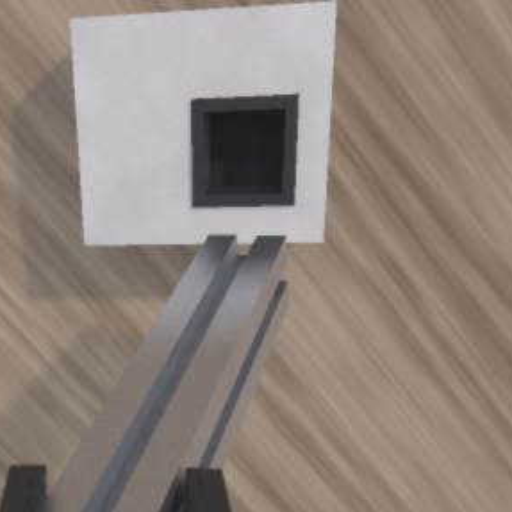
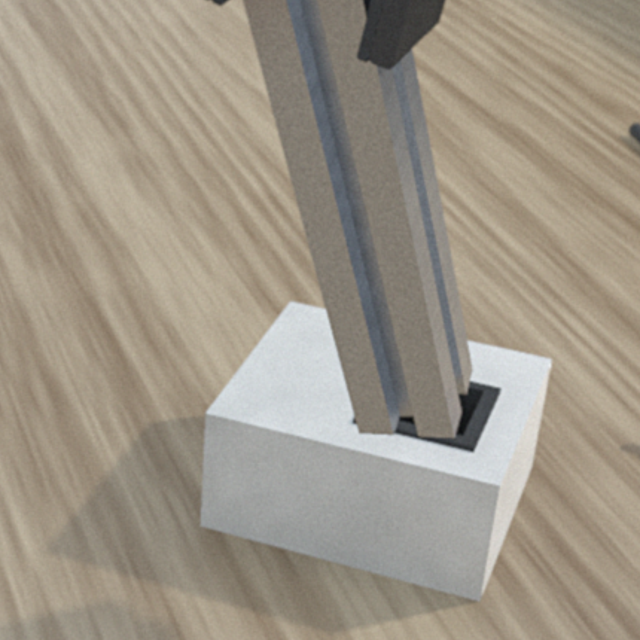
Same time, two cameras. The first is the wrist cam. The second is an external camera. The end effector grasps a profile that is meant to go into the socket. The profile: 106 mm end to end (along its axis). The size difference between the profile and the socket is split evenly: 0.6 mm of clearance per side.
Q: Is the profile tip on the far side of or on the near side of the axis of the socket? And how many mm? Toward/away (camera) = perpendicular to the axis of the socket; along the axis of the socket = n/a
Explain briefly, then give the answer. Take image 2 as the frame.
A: Leading end at x=416, y=401, socket at x=428, y=402
Gap along the axis ≈ 16.6 mm
Pushed straight in, it lands at x=407, y=467
Its miss has a component of 67.2 px to the near side
Scale that way ≈ 2.43 px/mm
Offset = 67.2 / 2.43 = 27.7 mm
=> 27.7 mm to the near side
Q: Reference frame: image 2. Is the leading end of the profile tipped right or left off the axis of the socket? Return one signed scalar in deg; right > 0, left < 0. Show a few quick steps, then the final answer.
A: Leading end at x=416, y=401
50 mm back along its center line: x=373, y=210
If it were straight, that would be at x=446, y=178
The difference has a component of 67.0 px left
At about 5.34 px/mm, that's 67.0 / 5.34 = 12.5 mm
Its rear end leans asin(12.5 / 50) = 14° that way, so its leading end points right
=> 14
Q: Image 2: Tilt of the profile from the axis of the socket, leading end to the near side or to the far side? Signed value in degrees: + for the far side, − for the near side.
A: 14
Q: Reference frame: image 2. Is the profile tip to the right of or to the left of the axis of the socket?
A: Left
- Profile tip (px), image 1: x=249, y=270
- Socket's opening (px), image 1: x=243, y=153
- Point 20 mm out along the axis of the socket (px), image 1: x=240, y=160
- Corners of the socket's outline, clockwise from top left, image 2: x=396, y=370, x=484, y=390, x=463, y=436, x=371, y=414
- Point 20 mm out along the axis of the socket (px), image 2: x=439, y=325
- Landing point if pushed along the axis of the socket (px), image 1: x=251, y=257
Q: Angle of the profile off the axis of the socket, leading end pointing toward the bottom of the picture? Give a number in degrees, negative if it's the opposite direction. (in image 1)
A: -17
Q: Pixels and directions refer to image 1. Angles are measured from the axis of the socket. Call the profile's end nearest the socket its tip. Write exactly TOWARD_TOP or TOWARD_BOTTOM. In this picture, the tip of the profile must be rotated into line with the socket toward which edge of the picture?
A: TOWARD_BOTTOM
